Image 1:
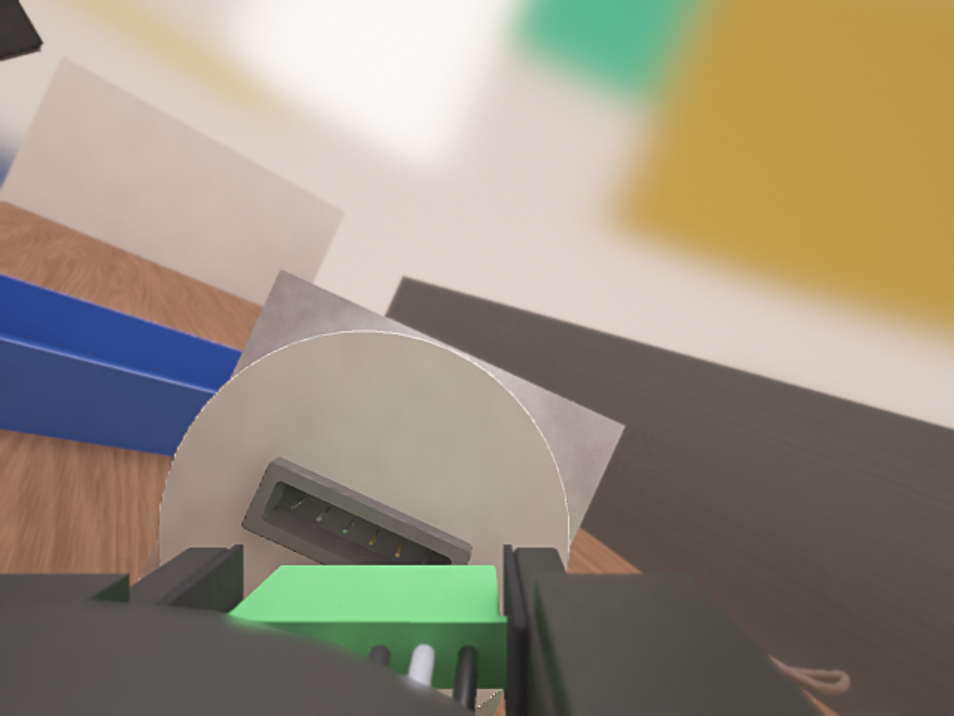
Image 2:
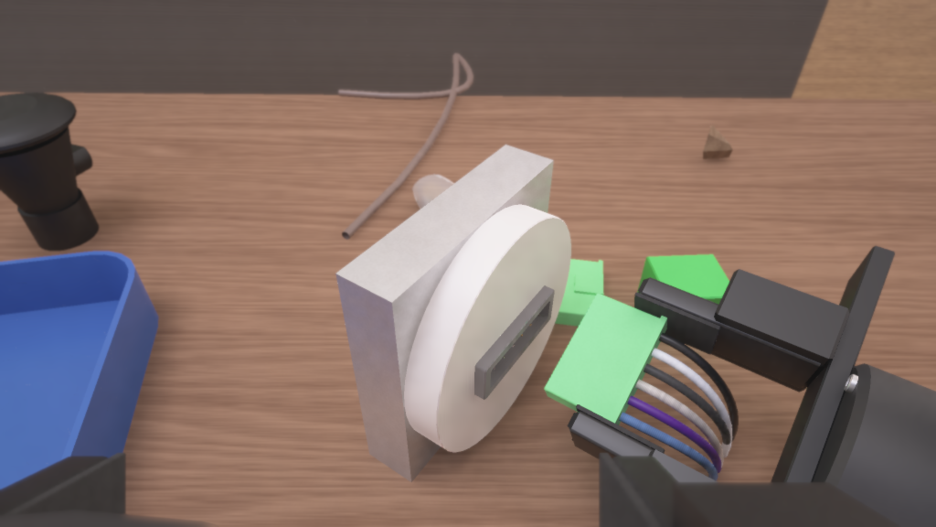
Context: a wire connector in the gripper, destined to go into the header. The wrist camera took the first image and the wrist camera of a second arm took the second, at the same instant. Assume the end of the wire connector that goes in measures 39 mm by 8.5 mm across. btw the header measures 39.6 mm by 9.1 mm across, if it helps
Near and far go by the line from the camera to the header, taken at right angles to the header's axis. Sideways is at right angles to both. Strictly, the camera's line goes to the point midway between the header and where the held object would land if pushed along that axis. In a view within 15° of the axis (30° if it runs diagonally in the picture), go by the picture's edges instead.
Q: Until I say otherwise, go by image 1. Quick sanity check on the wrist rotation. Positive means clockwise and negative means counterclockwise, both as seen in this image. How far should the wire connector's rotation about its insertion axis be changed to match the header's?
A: 24°

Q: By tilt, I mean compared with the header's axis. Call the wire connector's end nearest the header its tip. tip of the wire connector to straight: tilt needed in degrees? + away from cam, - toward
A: -2°

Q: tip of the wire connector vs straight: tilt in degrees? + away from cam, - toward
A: +2°

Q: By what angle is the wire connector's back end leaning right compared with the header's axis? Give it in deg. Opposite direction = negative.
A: -1
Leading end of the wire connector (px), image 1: (387, 588)
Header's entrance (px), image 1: (356, 539)
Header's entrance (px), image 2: (521, 342)
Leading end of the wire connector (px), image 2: (572, 343)
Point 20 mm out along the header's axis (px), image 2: (574, 368)
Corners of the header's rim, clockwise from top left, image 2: (550, 300), (547, 317), (490, 389), (491, 371)
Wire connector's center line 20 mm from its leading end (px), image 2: (627, 369)
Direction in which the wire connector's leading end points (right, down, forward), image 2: [-0.81, -0.35, 0.46]
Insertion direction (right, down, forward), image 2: [-0.82, -0.37, 0.43]
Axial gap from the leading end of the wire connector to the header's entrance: 14.6 mm
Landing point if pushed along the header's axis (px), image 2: (535, 326)
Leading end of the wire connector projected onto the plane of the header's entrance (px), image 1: (398, 559)
